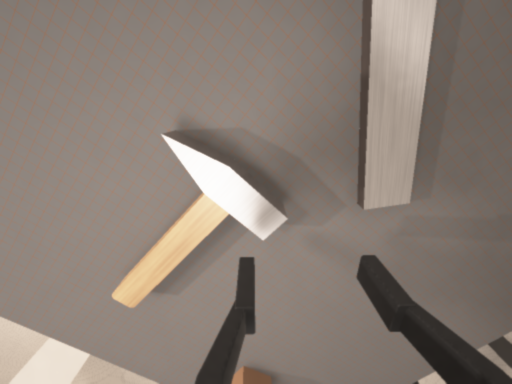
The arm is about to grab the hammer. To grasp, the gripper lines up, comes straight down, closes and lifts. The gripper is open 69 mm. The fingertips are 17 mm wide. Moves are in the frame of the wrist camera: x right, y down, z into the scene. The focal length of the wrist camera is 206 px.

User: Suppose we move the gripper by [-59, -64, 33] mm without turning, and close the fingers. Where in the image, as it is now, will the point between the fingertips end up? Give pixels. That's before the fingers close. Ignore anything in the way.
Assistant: [224, 176]

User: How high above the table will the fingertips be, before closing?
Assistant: 14 mm

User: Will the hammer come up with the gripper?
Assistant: Yes
